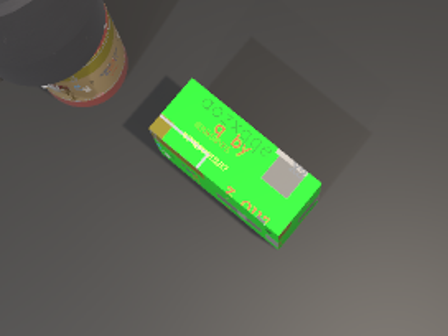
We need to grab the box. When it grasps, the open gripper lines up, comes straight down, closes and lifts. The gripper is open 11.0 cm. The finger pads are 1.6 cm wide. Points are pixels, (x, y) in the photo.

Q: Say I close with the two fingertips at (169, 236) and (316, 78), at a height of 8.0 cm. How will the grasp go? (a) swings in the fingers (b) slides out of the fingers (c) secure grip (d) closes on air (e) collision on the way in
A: d
